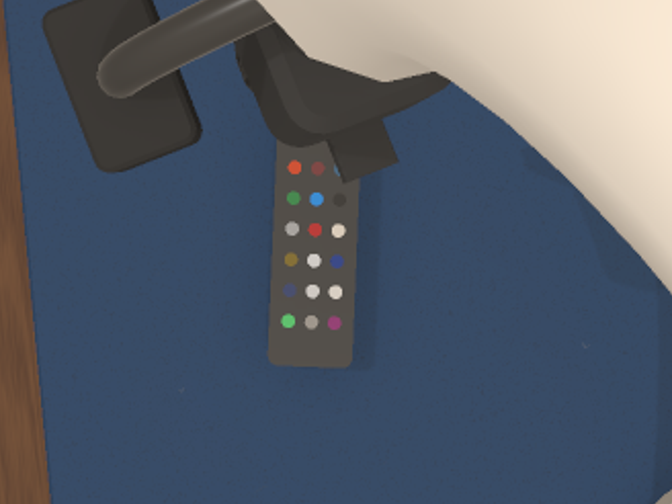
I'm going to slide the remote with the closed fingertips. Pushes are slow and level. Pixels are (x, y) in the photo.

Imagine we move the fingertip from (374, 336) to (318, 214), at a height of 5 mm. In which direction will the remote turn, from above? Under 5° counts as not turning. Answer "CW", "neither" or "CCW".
CW
